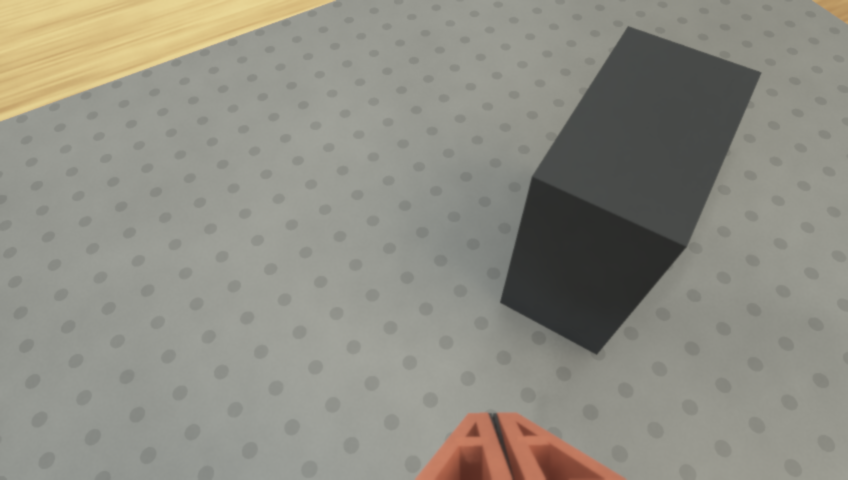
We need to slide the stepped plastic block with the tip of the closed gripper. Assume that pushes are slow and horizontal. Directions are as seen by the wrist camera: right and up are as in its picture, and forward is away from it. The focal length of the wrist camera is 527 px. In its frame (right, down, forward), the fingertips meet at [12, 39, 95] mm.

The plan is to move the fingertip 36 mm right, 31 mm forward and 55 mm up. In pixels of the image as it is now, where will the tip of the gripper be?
[626, 174]

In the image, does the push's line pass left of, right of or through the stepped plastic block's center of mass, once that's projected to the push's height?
Through it

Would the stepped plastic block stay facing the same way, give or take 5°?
Yes.

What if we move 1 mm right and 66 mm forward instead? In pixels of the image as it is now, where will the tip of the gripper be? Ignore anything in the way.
[466, 368]

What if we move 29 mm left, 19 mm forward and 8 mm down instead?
[345, 461]
